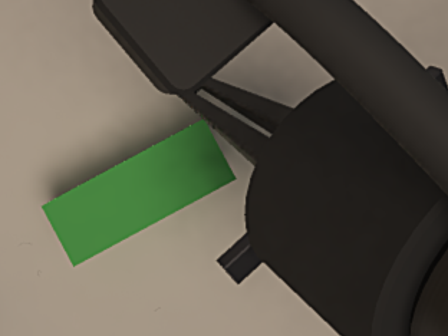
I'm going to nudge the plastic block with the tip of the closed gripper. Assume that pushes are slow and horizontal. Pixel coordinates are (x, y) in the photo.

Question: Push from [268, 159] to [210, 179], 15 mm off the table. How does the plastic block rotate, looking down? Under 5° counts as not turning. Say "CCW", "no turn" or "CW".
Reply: no turn
